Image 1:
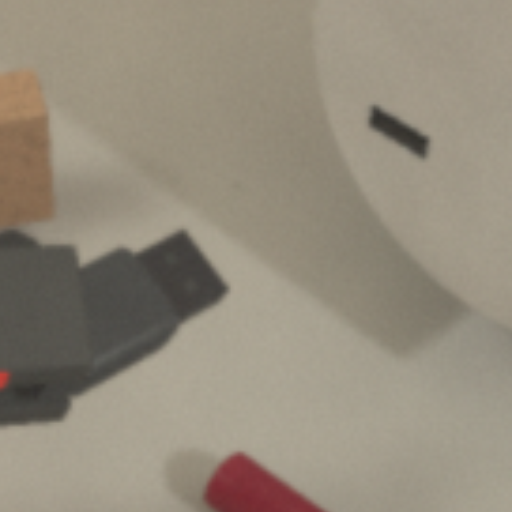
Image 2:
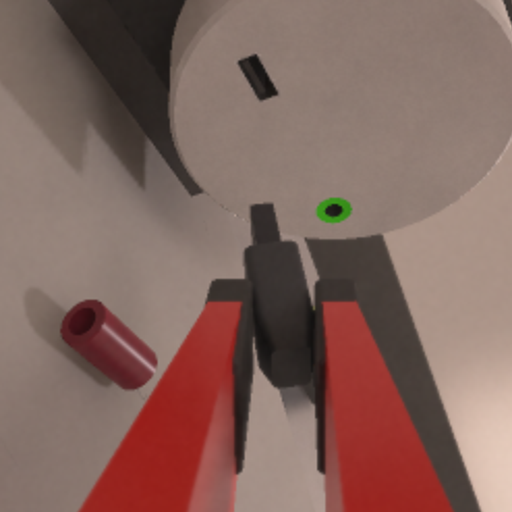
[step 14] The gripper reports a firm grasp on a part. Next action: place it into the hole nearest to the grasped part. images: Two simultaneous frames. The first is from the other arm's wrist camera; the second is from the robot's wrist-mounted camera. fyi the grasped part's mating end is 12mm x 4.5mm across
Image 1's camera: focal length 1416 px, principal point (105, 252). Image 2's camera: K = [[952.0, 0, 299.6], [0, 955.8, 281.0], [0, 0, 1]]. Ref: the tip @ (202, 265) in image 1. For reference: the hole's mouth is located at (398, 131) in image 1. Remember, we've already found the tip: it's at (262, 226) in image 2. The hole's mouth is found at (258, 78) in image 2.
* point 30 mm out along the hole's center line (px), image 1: (274, 215)
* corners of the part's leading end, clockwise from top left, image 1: (184, 227), (231, 289), (220, 303), (174, 242)
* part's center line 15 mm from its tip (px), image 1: (129, 304)
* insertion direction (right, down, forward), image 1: [0.75, -0.48, 0.46]
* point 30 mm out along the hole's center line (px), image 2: (263, 171)
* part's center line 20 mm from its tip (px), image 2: (277, 302)
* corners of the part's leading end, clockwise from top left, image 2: (249, 204), (273, 201), (274, 247), (252, 250)
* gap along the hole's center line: 4.54 cm
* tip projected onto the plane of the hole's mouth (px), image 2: (254, 78)
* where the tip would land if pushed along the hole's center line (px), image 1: (396, 134)

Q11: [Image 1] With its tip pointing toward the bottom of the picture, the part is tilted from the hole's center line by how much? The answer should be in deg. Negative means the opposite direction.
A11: +5

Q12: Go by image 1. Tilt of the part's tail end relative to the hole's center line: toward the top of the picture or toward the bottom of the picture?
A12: up

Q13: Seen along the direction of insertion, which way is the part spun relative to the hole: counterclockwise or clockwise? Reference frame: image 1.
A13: It's spun clockwise.

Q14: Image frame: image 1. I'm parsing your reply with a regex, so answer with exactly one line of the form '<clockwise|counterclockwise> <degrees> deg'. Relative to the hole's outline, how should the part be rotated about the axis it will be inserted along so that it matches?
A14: counterclockwise 23 deg

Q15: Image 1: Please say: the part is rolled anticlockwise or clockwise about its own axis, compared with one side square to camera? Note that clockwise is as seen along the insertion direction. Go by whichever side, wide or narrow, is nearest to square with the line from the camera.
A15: anticlockwise

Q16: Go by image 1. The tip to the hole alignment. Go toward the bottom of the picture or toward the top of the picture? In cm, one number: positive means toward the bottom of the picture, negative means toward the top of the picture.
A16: -0.01

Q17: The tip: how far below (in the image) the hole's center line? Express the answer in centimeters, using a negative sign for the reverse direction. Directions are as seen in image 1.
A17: +0.01

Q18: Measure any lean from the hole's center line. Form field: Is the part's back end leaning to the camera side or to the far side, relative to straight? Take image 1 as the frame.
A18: The back end leans 5° to the camera side.

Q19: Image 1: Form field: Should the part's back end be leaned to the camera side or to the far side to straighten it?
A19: The back end should be leaned 5° to the far side.

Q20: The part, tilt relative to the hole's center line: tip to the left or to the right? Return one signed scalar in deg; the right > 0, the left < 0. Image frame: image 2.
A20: -6

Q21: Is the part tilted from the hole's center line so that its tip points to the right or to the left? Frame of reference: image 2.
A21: left
